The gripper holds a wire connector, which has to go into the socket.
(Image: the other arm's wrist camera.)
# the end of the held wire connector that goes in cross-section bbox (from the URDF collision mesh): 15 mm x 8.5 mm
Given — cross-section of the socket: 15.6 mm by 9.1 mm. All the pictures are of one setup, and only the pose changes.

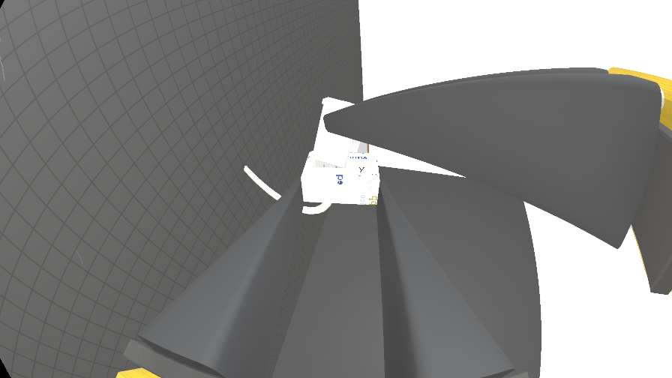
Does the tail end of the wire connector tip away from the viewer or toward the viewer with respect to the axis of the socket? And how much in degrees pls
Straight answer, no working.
Away, 8°
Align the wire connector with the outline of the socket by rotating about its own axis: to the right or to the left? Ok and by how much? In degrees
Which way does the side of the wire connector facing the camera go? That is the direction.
Right, 9°
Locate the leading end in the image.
(329, 160)

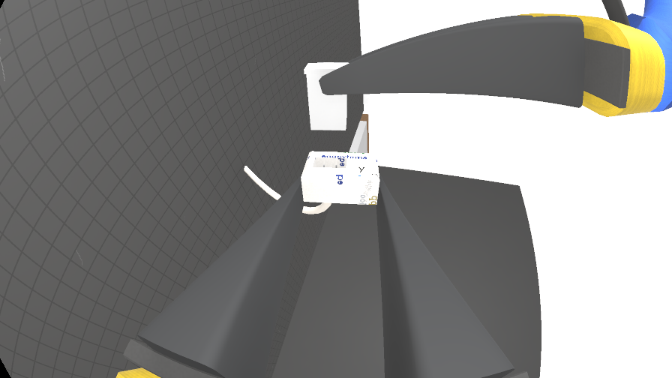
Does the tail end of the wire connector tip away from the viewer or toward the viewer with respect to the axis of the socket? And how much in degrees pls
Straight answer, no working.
Toward, 8°
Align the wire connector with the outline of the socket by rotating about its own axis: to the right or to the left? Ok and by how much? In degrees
0°
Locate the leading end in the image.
(329, 125)

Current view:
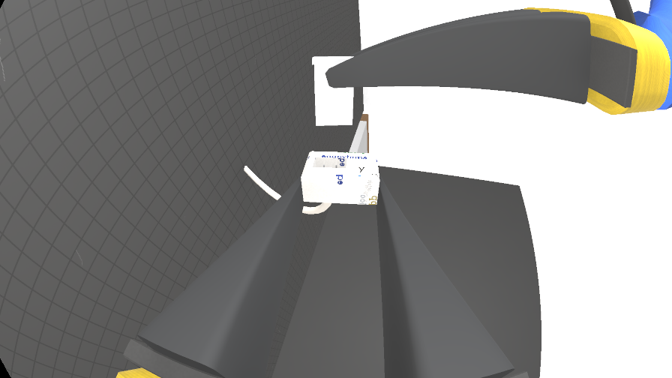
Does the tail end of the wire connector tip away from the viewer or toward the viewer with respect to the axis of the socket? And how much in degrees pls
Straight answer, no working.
0°
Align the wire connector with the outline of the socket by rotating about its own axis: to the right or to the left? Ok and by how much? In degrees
Left, 8°
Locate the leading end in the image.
(333, 121)

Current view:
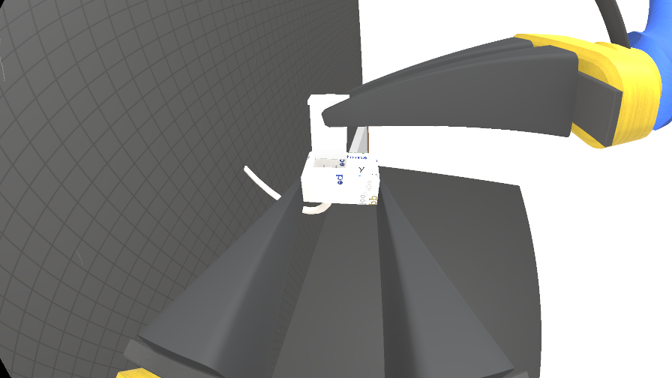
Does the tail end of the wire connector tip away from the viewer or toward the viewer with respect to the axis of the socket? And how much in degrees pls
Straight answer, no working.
0°
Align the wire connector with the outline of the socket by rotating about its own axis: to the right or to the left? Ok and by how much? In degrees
0°
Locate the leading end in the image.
(329, 154)

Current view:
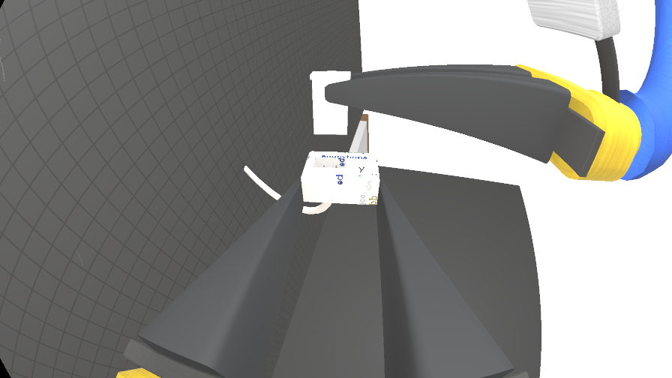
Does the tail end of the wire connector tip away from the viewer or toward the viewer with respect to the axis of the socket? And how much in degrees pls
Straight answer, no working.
0°
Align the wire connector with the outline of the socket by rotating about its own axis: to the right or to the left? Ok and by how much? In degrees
Left, 1°
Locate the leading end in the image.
(331, 131)

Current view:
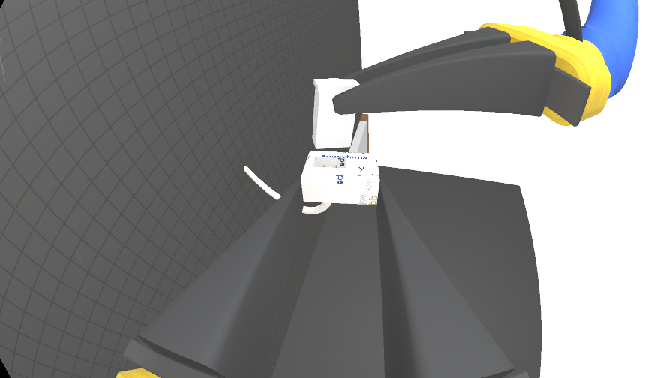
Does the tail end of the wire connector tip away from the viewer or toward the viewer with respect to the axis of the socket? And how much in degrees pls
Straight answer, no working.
Toward, 5°
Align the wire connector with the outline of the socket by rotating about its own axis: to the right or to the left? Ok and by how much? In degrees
Left, 19°
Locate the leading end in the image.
(331, 143)

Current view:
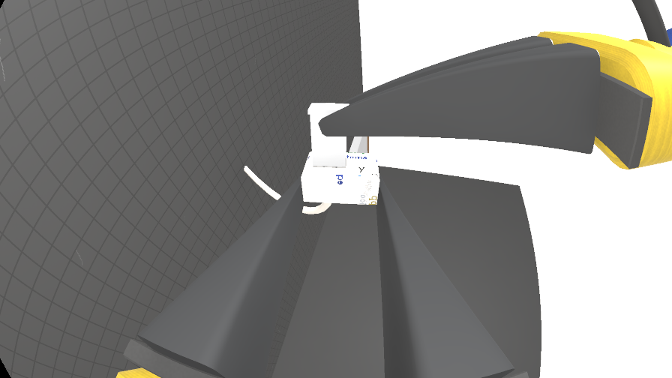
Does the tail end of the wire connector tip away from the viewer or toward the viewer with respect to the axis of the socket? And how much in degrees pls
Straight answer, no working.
0°
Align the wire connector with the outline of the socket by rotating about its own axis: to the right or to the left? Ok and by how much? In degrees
0°
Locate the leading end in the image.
(329, 162)

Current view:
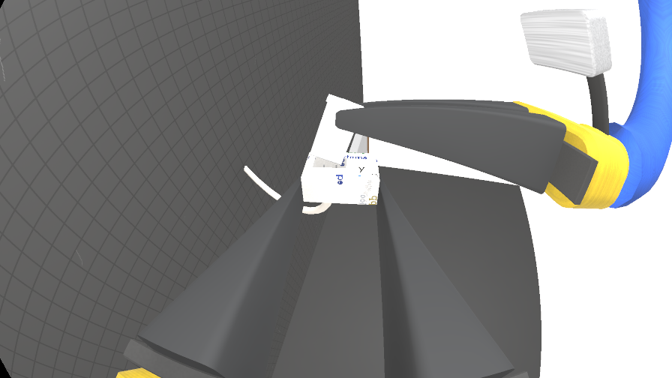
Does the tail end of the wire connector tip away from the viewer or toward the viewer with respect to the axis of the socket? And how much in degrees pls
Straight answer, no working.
Away, 6°
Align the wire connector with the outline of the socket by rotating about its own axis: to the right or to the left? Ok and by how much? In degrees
0°
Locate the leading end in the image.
(326, 156)
